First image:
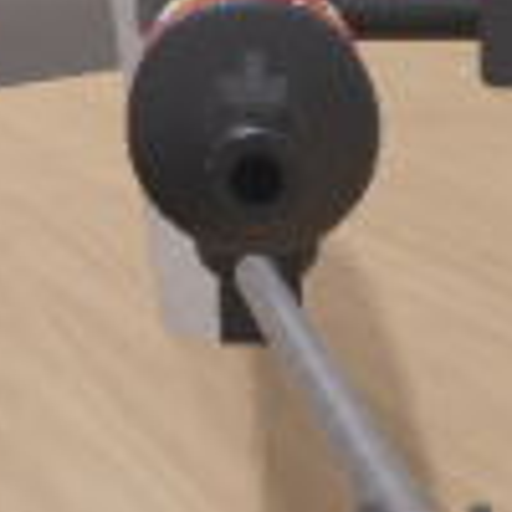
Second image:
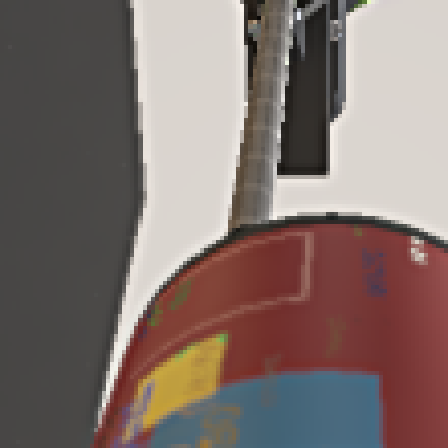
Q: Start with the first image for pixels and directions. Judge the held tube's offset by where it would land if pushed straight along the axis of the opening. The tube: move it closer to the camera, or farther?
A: Closer

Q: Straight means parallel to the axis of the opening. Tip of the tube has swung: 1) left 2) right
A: 1
